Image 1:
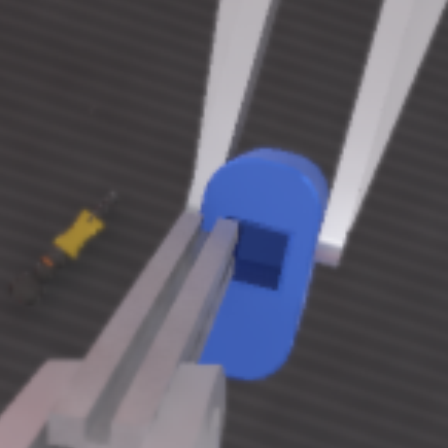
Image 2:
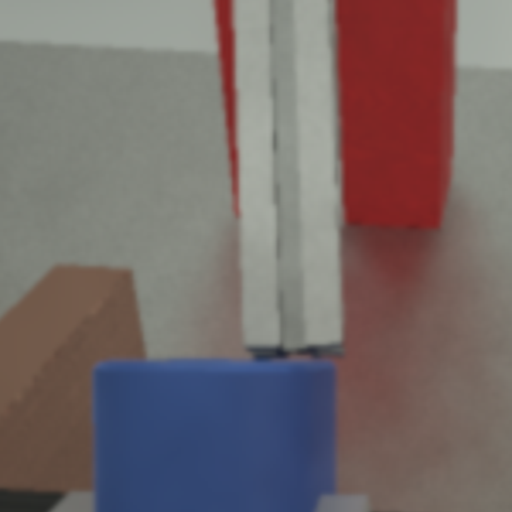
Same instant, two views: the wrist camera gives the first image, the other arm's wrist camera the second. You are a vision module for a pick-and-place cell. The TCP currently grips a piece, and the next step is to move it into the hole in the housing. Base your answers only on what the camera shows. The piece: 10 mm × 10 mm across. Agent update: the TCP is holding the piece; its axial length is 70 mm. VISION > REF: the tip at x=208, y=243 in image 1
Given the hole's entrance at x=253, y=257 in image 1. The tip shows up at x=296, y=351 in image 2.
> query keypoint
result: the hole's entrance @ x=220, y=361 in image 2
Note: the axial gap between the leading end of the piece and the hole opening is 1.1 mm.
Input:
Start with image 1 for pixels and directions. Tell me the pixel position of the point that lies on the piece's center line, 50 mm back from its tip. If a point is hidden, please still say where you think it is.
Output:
x=142, y=371
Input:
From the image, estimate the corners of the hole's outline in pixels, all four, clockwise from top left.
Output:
x=231, y=221, x=288, y=235, x=276, y=291, x=219, y=278
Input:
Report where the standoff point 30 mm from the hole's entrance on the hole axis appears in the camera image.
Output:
x=225, y=295
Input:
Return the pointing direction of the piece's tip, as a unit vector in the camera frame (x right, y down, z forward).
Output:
[0.02, -0.37, 0.93]
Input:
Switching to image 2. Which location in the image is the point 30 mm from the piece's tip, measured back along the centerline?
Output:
x=287, y=86
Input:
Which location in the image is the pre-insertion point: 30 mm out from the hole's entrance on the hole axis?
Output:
x=220, y=83
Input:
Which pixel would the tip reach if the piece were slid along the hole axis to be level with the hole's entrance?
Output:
x=296, y=362
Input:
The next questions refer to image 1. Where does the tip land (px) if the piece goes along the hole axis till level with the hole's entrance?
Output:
x=209, y=242
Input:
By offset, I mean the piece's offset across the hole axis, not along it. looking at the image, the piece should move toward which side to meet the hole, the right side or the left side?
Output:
the right side
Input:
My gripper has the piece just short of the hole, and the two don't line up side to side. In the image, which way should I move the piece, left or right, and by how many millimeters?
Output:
Right, 8.0 mm
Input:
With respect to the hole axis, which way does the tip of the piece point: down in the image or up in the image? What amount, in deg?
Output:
Up, 9°
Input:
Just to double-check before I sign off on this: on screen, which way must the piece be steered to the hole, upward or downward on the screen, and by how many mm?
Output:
Downward, 2.6 mm
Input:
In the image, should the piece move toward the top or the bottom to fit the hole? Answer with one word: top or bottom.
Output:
bottom
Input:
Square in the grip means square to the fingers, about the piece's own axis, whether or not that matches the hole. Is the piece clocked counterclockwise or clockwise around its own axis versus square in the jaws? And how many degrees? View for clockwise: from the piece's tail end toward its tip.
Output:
Clockwise, 8°
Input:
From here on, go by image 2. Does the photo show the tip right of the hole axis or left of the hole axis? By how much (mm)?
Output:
Right, 8.1 mm
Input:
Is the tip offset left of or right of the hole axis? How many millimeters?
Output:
Right, 8.1 mm
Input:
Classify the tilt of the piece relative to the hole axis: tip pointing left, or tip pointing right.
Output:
Right
